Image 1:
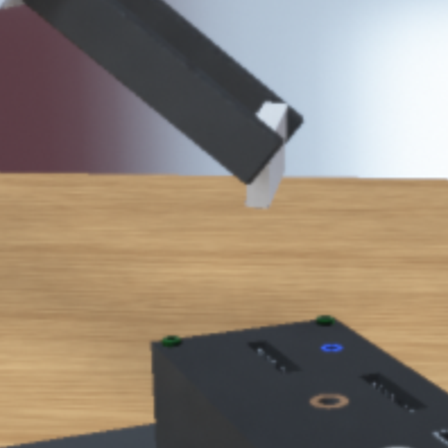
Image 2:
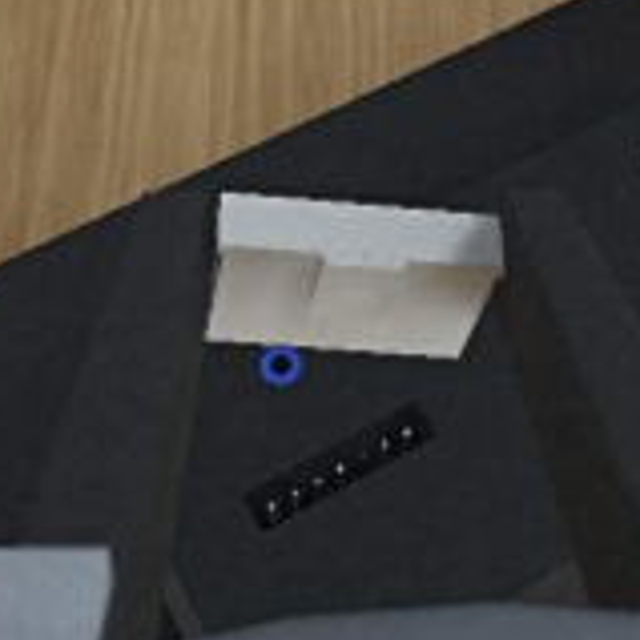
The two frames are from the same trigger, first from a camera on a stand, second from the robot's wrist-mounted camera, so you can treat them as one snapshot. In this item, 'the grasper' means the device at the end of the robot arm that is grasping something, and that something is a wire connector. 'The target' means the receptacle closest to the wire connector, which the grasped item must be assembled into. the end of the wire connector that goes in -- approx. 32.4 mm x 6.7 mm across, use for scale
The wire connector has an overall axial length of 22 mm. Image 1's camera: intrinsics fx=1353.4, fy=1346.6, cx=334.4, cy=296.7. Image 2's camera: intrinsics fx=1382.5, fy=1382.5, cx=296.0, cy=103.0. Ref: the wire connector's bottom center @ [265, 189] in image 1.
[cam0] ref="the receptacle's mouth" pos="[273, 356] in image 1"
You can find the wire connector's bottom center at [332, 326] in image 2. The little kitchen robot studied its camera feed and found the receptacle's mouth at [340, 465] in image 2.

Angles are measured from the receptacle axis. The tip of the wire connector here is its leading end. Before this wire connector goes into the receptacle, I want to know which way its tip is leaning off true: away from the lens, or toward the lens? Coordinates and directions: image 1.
Away from the lens
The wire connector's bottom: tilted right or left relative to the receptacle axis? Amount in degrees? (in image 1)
Left, 3°
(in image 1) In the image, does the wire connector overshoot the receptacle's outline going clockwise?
Yes.
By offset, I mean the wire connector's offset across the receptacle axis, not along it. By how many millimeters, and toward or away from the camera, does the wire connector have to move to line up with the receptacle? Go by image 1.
2.7 mm toward the camera.
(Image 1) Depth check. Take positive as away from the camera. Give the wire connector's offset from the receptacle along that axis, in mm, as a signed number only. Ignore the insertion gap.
+2.7
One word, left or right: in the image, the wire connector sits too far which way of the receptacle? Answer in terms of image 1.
left
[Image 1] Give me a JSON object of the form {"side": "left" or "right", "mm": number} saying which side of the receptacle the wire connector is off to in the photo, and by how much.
{"side": "left", "mm": 1.1}
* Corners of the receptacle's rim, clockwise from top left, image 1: [245, 343], [265, 340], [303, 370], [282, 373]
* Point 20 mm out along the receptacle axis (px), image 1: [272, 295]
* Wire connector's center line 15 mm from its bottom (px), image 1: [267, 142]
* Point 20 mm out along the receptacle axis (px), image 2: [344, 415]
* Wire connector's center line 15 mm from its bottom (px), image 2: [353, 263]
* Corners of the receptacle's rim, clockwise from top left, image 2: [240, 495], [415, 400], [438, 435], [261, 533]
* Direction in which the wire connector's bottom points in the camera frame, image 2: [-0.15, 0.63, 0.76]
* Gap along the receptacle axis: 52.7 mm
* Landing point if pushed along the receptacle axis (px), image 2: [325, 474]
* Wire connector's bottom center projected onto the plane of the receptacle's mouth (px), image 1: [269, 353]
